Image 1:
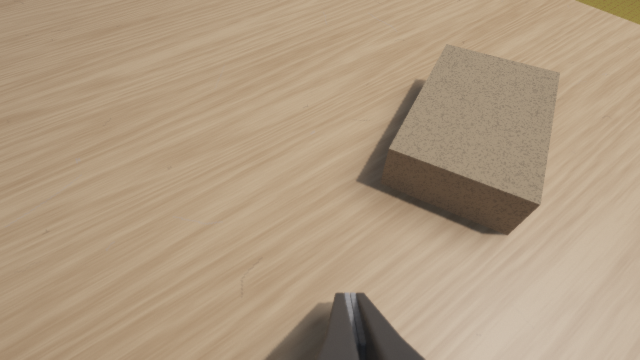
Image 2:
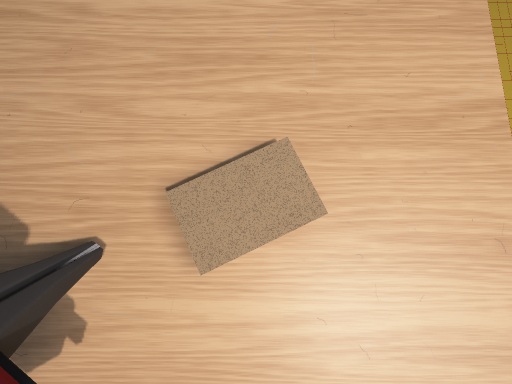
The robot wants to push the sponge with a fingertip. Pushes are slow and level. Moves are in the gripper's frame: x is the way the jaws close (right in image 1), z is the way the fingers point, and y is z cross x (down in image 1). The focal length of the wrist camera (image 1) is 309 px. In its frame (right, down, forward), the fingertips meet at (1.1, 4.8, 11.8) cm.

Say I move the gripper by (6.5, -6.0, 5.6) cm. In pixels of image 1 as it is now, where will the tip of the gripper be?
(461, 143)

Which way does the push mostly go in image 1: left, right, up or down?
up

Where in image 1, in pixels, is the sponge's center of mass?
(472, 126)

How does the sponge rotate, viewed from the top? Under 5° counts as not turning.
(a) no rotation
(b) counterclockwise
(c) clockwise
a
